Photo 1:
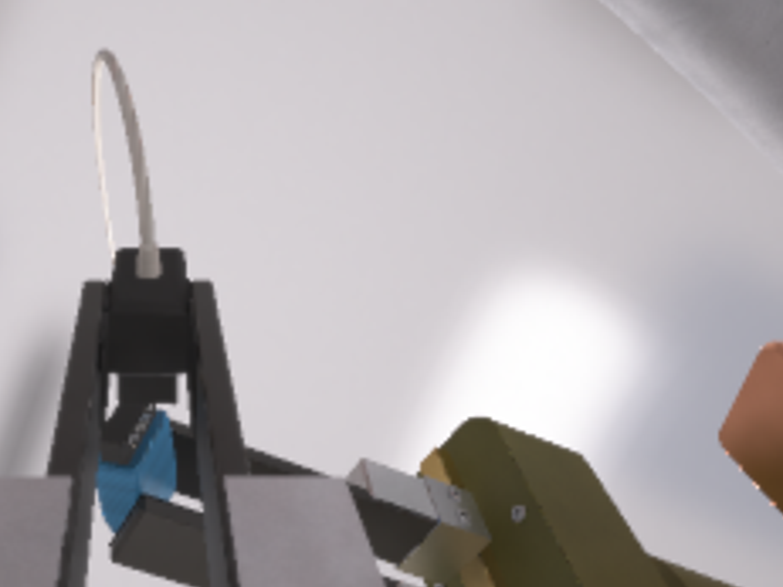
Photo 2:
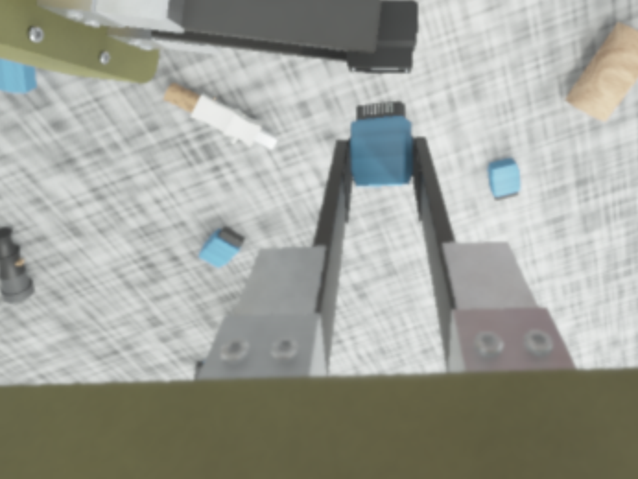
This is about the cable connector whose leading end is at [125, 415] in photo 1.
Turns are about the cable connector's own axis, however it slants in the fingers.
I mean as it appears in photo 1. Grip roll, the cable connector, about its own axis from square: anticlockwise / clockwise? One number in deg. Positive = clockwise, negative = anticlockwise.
21

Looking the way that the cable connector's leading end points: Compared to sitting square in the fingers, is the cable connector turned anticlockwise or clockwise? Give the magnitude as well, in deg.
Anticlockwise, 21 degrees

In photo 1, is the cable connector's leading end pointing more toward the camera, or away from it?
Toward
